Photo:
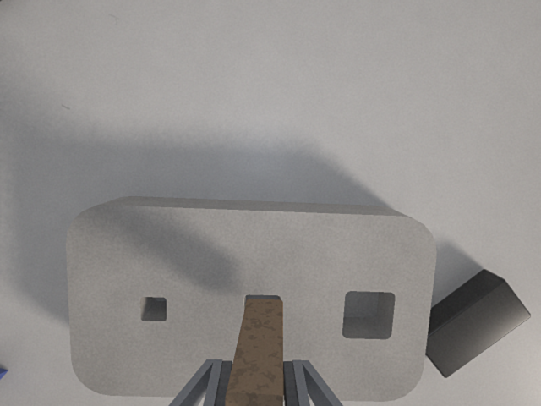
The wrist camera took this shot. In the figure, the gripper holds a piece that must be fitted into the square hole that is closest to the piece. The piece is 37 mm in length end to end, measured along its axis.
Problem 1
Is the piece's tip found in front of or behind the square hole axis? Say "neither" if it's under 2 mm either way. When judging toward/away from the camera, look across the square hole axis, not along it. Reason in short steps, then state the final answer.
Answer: Tip at (264, 316), square hole at (262, 312)
Gap along the axis ≈ 8.4 mm
Pushed straight in, it lands at (264, 303)
Its miss has a component of 8.9 px toward the viewer
Scale that way ≈ 3.05 px/mm
Offset = 8.9 / 3.05 = 2.9 mm
=> in front
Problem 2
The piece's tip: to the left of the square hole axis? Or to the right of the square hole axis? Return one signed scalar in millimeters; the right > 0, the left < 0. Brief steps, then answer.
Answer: Tip at (264, 316), square hole at (262, 312)
Gap along the axis ≈ 8.4 mm
Pushed straight in, it lands at (264, 303)
Its miss has a component of 2.3 px to the right
Scale that way ≈ 3.23 px/mm
Offset = 2.3 / 3.23 = 0.7 mm
=> 0.7
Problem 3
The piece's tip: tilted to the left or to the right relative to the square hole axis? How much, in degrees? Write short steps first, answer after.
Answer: Tip at (264, 316)
30 mm back along its center line: (256, 390)
If it were straight, that would be at (265, 386)
The difference has a component of 8.7 px to the left
At about 4.98 px/mm, that's 8.7 / 4.98 = 1.7 mm
Its back end leans asin(1.7 / 30) = 3° that way, so its tip points to the right
=> right, 3 deg
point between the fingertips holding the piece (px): (257, 368)
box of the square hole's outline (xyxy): [243, 294, 280, 329]
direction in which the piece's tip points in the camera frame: [0.03, -0.18, 0.98]
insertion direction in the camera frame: [-0.02, -0.15, 0.99]
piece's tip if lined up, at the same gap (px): (262, 325)
